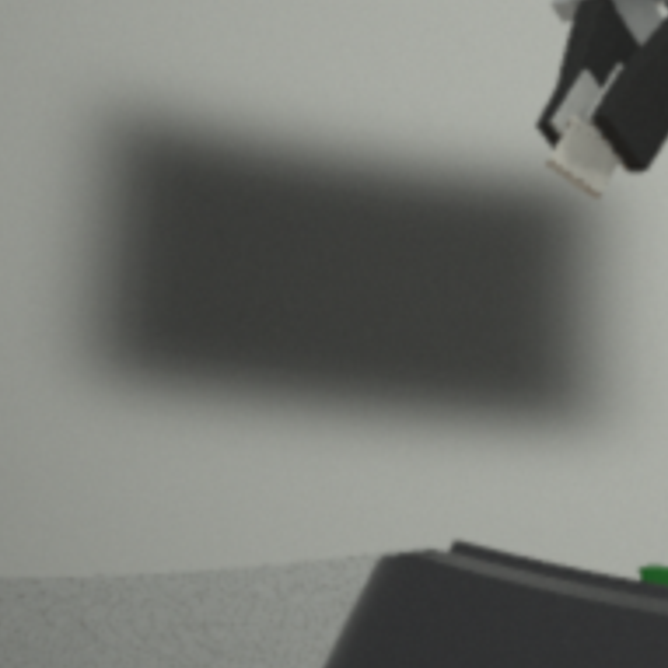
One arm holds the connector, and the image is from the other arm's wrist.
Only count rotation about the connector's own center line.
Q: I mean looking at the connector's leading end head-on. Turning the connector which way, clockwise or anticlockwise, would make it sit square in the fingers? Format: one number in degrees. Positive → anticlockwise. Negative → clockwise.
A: -32
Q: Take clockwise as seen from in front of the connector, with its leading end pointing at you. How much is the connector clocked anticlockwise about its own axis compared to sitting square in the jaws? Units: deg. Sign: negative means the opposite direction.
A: +32
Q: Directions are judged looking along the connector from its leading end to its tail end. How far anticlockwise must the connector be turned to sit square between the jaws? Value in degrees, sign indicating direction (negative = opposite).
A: -32
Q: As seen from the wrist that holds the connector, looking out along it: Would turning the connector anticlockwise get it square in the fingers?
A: Yes
